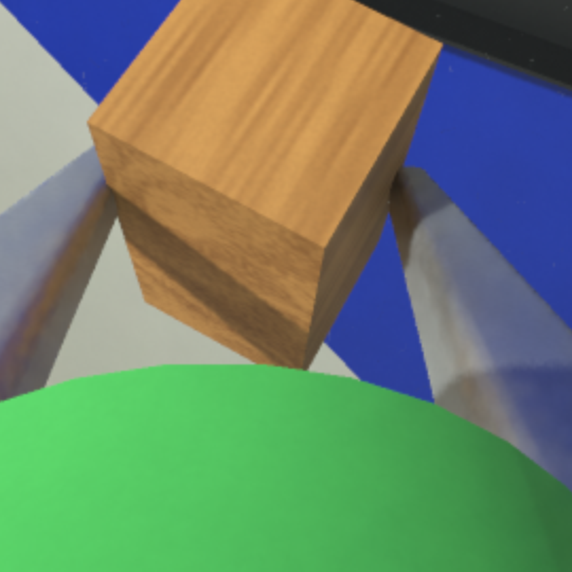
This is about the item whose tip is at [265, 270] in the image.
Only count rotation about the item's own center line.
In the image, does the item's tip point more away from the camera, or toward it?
Away

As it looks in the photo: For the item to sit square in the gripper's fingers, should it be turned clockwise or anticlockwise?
Anticlockwise

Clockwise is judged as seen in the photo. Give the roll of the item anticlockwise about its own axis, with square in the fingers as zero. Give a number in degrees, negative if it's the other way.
-25

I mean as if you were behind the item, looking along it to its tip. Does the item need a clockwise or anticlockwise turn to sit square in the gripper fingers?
Anticlockwise
